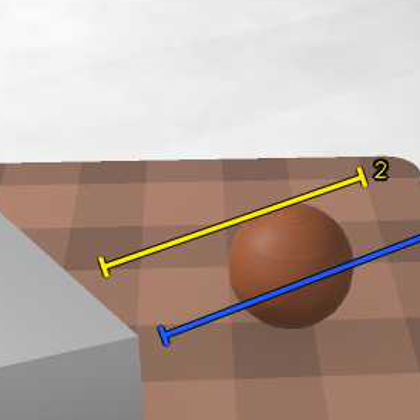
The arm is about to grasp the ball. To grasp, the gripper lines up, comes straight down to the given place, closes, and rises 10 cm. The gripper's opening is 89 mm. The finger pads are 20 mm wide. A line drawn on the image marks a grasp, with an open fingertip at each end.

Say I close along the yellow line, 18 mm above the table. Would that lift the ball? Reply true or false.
false
